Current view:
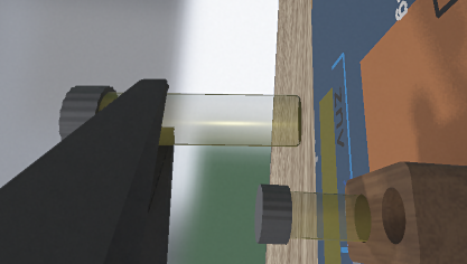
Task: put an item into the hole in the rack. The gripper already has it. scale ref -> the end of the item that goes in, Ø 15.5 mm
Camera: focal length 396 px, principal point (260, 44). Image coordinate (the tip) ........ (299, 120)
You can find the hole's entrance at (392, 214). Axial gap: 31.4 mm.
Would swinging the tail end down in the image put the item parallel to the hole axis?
No
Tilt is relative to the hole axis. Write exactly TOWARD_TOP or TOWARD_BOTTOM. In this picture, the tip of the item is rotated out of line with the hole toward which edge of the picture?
TOWARD_TOP
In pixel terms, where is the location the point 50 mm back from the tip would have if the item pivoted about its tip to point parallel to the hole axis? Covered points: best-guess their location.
(129, 107)
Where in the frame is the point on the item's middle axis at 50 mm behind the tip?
(134, 118)
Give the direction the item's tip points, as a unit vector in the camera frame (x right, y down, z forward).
[1.00, 0.01, -0.01]
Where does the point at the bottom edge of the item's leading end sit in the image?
(300, 144)
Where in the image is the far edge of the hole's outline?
(381, 211)
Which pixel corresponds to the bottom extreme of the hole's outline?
(393, 243)
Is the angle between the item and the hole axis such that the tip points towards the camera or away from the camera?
Towards
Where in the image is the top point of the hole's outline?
(392, 187)
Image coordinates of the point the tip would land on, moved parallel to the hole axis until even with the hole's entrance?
(398, 128)
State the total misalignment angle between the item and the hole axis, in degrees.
9°
